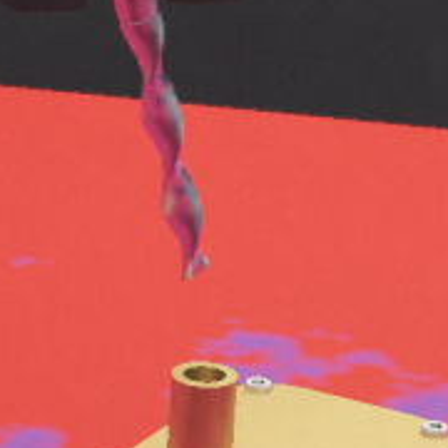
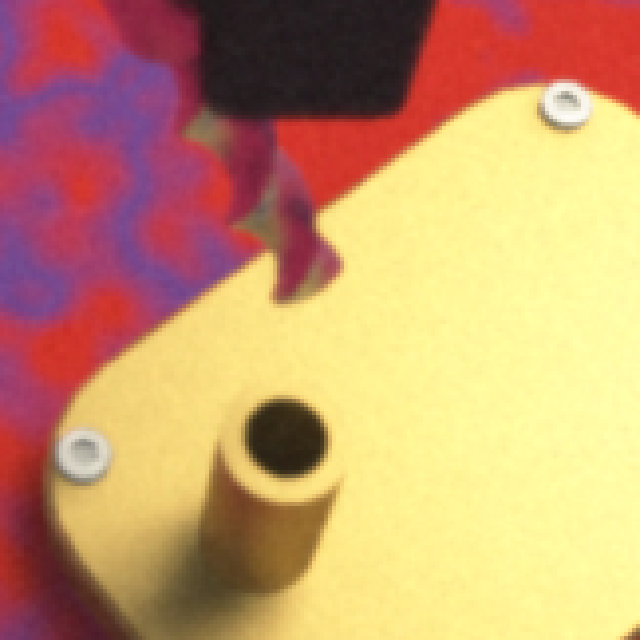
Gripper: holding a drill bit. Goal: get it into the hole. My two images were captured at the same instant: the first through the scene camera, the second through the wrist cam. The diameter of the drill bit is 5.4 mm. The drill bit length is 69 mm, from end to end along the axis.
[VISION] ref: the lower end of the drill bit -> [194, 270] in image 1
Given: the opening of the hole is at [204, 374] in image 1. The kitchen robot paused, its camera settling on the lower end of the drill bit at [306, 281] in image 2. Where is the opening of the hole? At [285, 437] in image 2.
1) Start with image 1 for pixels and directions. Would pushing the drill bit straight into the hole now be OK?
Not yet. Swing the drill bit's tail end 13° right and 11° away from the camera, pivoting on its leading end. Move the drill bit 2.2 mm right and 5.2 mm toward the camera. Then guide it straight in.
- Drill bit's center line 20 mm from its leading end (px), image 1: [166, 140]
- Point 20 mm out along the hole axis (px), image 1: [213, 233]
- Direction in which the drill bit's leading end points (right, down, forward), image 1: [0.19, 0.84, 0.51]
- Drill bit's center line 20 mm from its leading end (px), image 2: [243, 158]
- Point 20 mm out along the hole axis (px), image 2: [320, 316]
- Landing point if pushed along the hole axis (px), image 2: [285, 359]
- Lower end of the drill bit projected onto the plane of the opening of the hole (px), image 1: [189, 359]
